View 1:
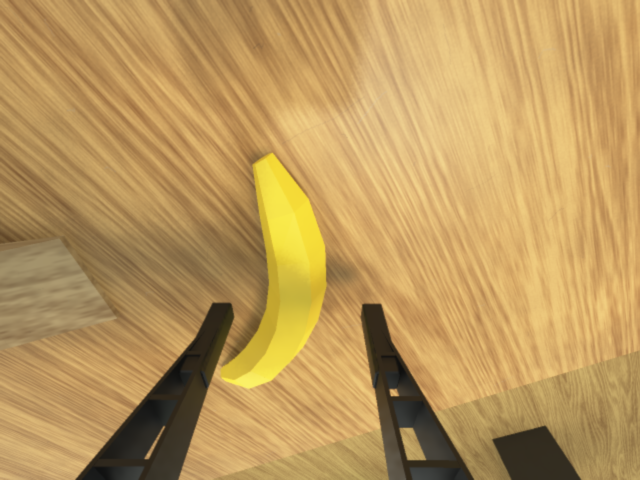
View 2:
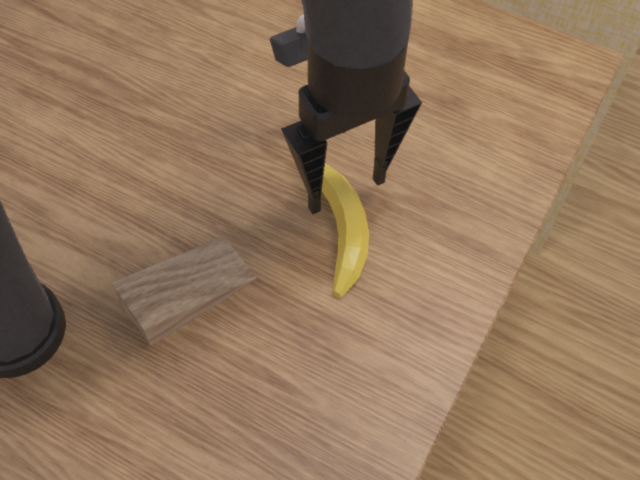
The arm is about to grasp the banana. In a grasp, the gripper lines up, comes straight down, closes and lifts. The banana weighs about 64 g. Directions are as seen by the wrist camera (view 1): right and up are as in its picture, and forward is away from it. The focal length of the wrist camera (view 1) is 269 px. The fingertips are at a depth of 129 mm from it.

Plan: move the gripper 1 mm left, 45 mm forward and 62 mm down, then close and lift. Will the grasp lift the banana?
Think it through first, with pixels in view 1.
Open fingertips: [253, 387] and [348, 388]
Their height above the table: 18 mm
Way in: a finger hits the banana at [250, 386].
Answer: No

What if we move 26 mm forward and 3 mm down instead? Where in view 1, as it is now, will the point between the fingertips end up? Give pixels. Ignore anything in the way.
[301, 304]

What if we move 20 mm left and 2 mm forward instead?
[256, 309]

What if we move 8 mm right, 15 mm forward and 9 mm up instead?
[315, 286]
